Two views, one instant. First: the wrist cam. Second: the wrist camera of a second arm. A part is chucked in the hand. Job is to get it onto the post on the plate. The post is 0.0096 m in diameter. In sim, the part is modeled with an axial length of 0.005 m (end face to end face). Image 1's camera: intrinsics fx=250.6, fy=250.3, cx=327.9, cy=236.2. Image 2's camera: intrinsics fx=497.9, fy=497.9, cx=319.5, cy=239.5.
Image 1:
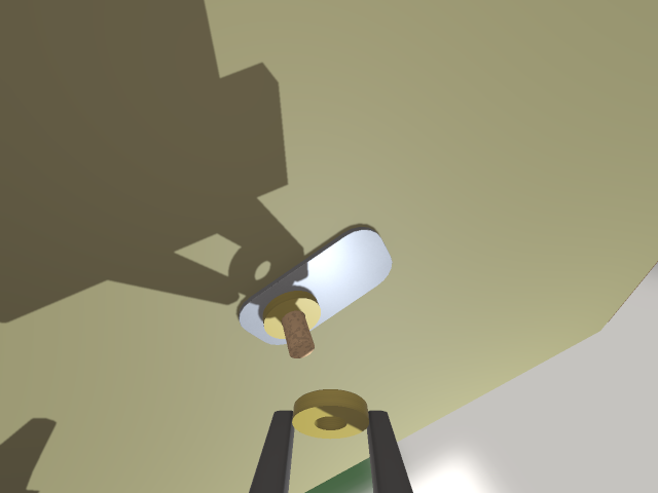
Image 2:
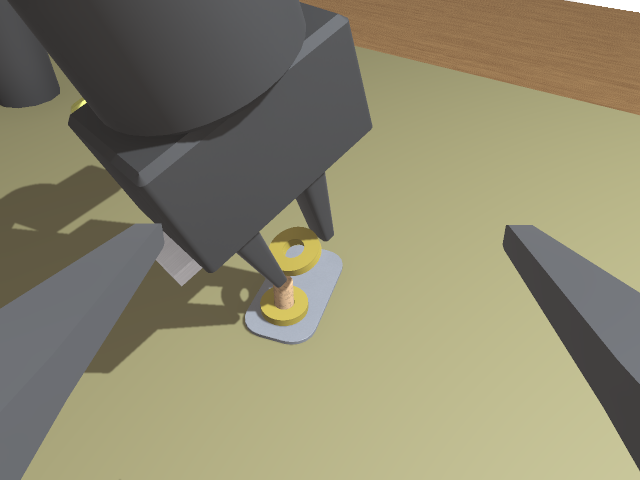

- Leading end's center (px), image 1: (330, 407)
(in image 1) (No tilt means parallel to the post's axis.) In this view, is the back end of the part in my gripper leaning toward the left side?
Yes
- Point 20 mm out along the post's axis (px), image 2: (280, 250)
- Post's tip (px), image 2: (282, 281)
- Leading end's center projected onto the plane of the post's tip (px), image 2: (297, 283)
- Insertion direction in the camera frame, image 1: [-0.33, -0.52, 0.79]
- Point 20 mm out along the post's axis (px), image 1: (318, 407)
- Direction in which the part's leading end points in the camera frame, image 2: [0.25, 0.58, 0.78]
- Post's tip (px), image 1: (302, 350)
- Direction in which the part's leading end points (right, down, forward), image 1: [0.00, -0.55, 0.84]
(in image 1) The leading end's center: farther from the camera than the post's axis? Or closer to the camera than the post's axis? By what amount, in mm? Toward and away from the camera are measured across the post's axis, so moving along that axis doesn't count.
6 mm farther
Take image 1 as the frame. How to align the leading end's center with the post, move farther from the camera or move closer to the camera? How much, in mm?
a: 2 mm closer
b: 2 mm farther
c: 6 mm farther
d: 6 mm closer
d
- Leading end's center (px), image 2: (296, 253)
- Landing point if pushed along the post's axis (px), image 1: (313, 355)
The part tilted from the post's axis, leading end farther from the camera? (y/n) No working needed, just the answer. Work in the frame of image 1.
Yes
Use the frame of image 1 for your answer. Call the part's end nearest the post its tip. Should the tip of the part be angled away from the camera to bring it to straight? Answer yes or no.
no
